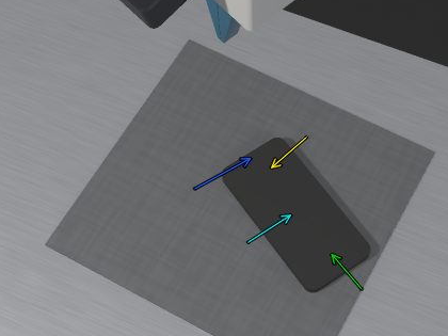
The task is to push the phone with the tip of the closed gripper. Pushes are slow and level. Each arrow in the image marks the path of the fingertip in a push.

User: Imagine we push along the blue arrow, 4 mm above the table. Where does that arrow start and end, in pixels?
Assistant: From (194, 188) to (250, 158)

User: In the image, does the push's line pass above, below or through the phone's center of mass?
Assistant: Above it

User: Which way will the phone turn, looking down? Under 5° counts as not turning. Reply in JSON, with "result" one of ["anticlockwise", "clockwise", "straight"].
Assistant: {"result": "clockwise"}
